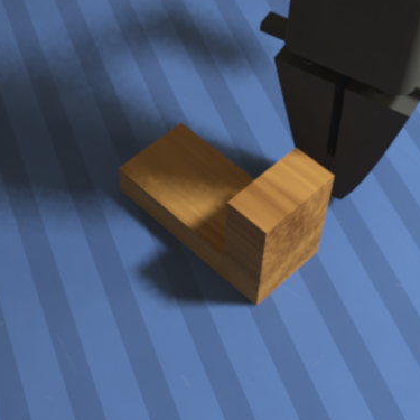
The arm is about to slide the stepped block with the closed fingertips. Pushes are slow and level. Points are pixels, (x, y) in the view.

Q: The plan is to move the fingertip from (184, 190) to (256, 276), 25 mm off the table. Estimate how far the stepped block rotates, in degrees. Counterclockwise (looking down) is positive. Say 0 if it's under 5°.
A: 14
